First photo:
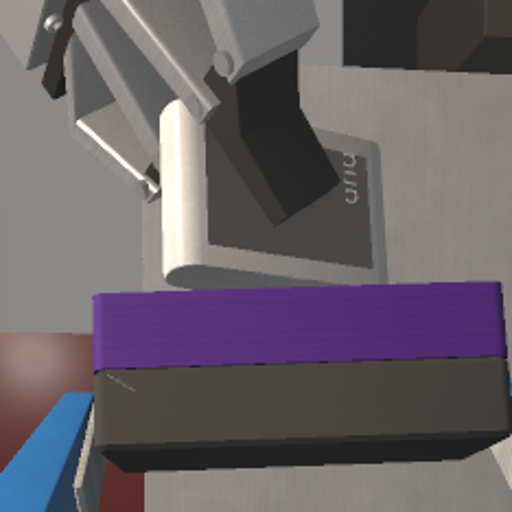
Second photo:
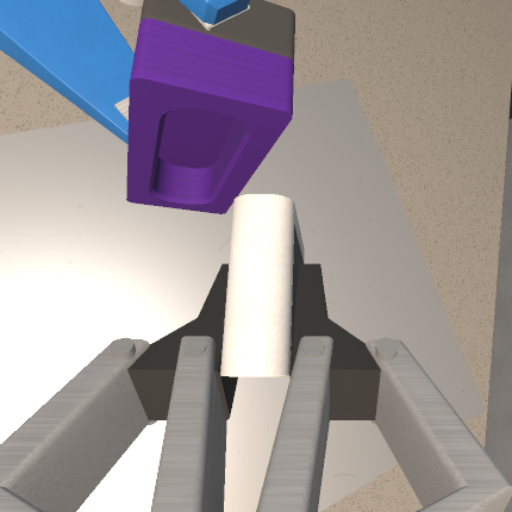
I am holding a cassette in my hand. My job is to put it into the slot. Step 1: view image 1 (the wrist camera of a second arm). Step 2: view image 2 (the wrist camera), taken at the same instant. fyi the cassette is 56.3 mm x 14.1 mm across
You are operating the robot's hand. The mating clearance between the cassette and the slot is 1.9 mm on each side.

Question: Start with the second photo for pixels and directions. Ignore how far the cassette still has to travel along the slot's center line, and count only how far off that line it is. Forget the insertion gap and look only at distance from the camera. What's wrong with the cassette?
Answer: Too far from the camera.
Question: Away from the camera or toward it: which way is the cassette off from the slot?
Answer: away
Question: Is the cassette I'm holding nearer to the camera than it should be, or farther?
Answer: It's farther than it should be.
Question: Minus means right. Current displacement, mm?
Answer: -23.7 mm
